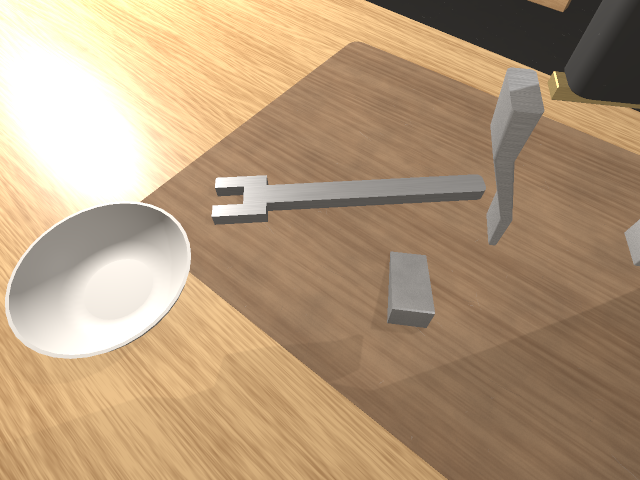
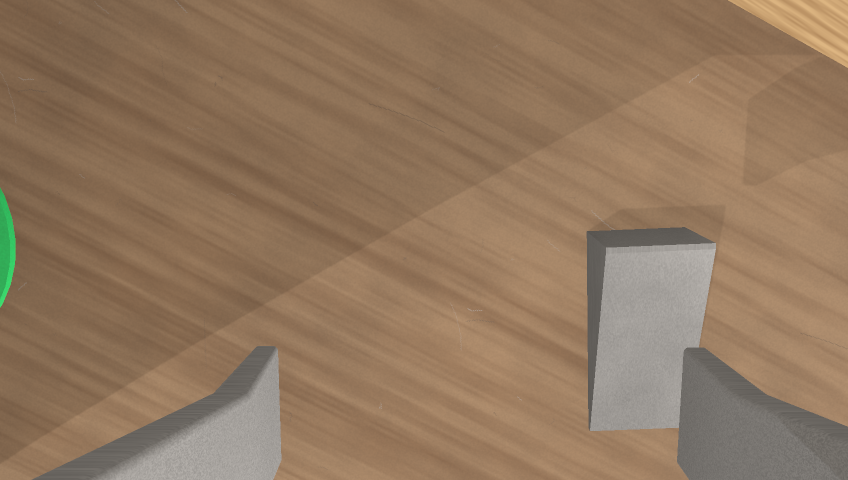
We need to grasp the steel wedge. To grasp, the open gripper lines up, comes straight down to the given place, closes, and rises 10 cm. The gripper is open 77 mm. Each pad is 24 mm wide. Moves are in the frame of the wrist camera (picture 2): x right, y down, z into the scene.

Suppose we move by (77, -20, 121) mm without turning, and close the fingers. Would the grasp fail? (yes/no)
no

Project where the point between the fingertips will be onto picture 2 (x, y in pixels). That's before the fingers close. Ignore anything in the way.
(680, 275)

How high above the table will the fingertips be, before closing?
22 mm

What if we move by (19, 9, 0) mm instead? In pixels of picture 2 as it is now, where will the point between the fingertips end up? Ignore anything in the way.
(578, 451)
